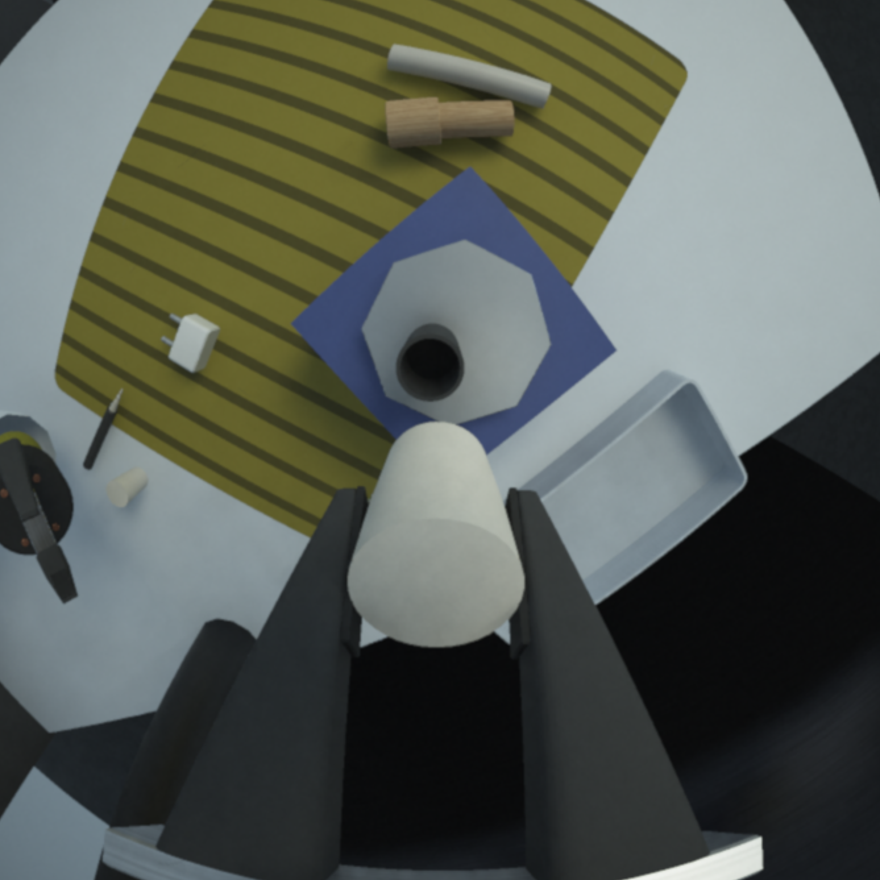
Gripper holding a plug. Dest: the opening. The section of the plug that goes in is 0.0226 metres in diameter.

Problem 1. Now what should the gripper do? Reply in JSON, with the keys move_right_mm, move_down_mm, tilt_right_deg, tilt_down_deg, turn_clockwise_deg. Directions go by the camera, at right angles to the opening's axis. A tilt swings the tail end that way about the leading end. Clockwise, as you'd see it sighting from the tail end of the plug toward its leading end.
{"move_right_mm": -3.2, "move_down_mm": -4.6, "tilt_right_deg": 0, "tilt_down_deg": -6, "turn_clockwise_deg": 0}
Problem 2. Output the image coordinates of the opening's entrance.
(430, 368)
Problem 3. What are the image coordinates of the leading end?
(437, 468)
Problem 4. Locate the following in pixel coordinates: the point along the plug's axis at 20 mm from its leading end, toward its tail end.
(436, 526)
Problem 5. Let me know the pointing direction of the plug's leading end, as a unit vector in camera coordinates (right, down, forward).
[0.01, -0.40, 0.91]
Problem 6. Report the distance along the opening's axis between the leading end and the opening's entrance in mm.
Unclear when looking along the axis: probably 75 to 94 mm. A side view would help.
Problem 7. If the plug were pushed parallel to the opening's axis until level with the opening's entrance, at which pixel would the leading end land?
(438, 380)
